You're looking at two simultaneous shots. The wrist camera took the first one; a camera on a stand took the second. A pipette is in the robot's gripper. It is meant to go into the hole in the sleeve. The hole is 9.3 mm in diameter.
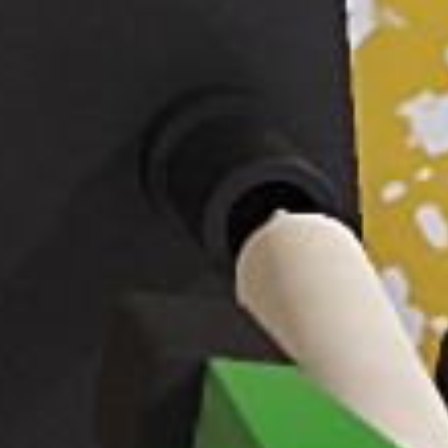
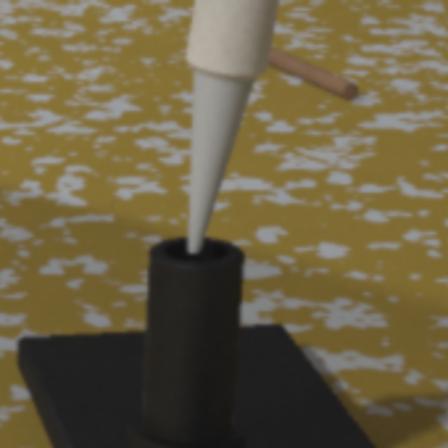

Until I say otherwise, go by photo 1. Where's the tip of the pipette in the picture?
[279, 218]
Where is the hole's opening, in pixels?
[273, 227]
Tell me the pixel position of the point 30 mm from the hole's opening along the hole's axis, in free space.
[337, 303]
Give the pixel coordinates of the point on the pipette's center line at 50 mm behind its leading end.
[325, 342]
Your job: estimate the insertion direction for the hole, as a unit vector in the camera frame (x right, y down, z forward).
[0.08, -0.29, 0.95]
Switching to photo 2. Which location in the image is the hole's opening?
[196, 250]
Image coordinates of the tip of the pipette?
[193, 251]
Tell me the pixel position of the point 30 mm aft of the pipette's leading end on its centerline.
[230, 38]
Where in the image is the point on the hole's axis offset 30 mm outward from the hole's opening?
[208, 36]
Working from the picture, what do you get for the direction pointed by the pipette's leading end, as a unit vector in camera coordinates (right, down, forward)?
[-0.11, 0.86, 0.50]
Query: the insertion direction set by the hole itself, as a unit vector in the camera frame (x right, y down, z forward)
[0.00, 0.88, 0.48]
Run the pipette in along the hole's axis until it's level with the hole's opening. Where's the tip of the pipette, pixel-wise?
[193, 253]
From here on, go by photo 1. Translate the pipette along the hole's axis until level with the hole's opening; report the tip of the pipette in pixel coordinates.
[279, 218]
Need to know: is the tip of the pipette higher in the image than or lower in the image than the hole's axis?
Higher
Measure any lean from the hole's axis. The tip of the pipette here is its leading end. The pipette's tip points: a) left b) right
b
